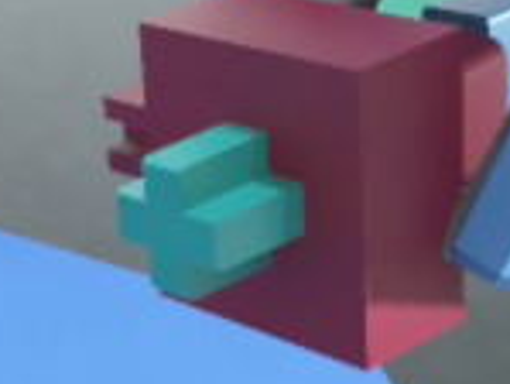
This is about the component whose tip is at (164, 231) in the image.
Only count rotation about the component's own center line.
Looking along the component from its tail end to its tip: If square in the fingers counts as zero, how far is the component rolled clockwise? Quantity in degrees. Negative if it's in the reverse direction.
16
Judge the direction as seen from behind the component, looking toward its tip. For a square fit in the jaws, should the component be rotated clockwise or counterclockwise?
counterclockwise
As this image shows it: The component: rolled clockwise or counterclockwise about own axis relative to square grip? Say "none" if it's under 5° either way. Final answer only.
counterclockwise
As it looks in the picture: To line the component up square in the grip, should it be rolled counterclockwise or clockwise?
clockwise
